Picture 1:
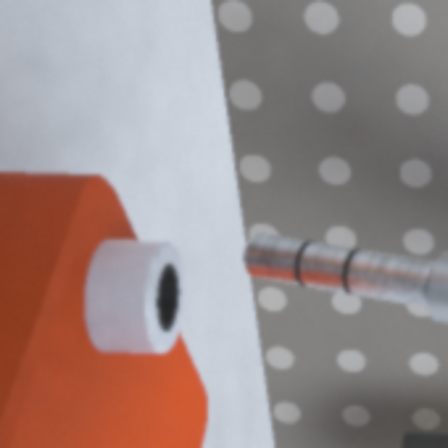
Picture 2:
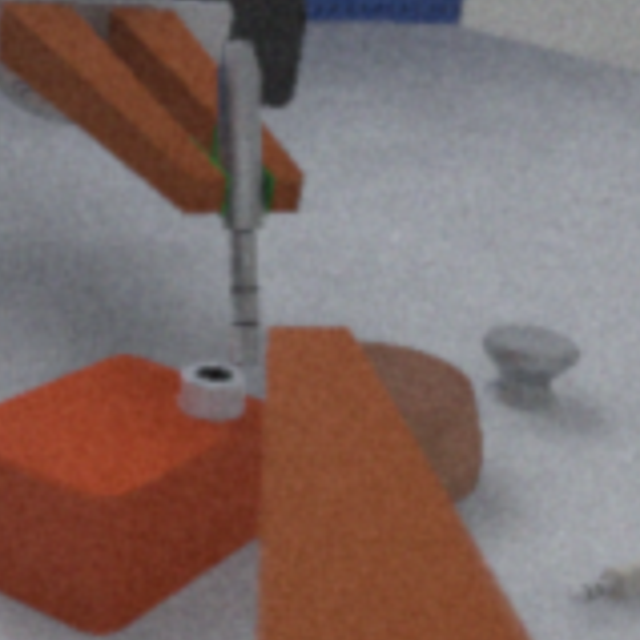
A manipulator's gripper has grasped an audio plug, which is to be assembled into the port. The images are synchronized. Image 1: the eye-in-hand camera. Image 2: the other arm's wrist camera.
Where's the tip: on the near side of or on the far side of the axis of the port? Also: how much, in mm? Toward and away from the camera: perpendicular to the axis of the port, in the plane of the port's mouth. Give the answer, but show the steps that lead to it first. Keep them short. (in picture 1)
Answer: Picture 1: tip at (251, 253), port at (168, 297)
Picture 2: tip at (246, 365), port at (214, 374)
Let g be the gap along the axis, d the offset away from picture 1's camera, and s the offset downward in picture 1
s ≈ -6.5 mm
In picture 1 it looks 11.2 mm out along the axis: 0.95 g + 0.32 d + 0.01 s = 11.2
In picture 2 it looks 2.5 mm out along the axis: 0.92 g - 0.38 d - 0.01 s = 2.5
Solving: g = 7.7 mm, d = 12.3 mm
Final answer: 12.3 mm to the far side

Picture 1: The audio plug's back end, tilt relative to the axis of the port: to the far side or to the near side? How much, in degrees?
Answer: 17 deg to the near side

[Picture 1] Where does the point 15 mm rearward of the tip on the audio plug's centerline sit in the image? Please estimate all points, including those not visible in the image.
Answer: (343, 269)

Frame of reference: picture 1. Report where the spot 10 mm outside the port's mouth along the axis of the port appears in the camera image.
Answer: (241, 300)

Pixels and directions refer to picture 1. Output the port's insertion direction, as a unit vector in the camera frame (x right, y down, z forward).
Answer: [-1.00, -0.03, 0.07]

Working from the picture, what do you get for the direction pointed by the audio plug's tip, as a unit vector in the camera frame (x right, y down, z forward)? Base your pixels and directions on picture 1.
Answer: [-0.92, -0.14, 0.36]

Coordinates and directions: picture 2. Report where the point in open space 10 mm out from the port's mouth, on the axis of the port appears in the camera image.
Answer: (218, 333)

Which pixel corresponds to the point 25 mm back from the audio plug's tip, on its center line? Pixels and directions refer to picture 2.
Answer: (243, 252)

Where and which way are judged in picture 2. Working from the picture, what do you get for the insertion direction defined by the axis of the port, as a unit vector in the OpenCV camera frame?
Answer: [-0.11, 0.91, 0.39]

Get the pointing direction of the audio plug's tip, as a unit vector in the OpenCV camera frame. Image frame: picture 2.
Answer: [0.03, 0.99, 0.12]

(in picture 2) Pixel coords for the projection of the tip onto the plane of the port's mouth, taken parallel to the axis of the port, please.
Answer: (243, 397)

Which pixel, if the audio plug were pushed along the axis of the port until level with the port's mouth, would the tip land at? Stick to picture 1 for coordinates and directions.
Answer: (198, 252)
